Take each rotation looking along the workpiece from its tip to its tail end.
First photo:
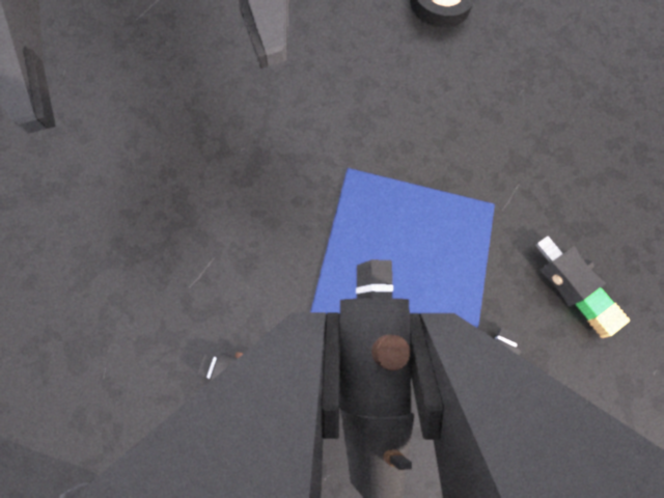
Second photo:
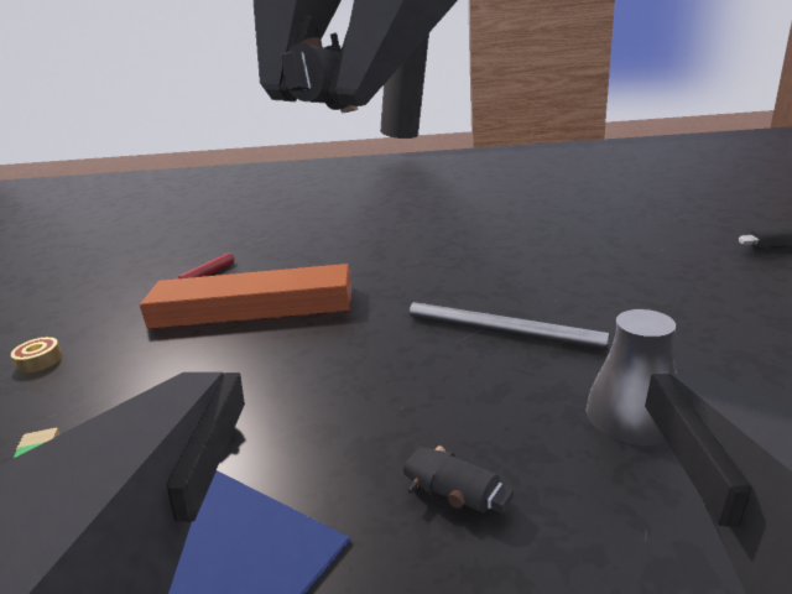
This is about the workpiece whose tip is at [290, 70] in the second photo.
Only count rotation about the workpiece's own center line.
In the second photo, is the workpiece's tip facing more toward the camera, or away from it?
toward
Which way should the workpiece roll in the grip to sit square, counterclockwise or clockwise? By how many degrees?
15° clockwise
